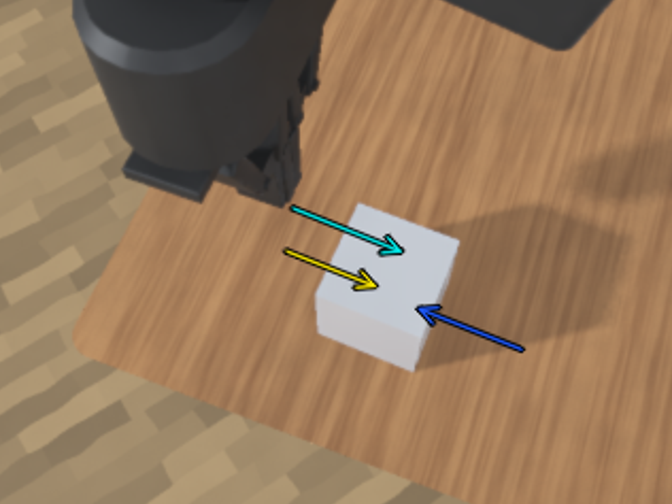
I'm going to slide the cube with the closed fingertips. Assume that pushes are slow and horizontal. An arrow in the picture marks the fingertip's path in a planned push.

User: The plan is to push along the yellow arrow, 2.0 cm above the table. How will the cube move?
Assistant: It slides along with almost no turn.
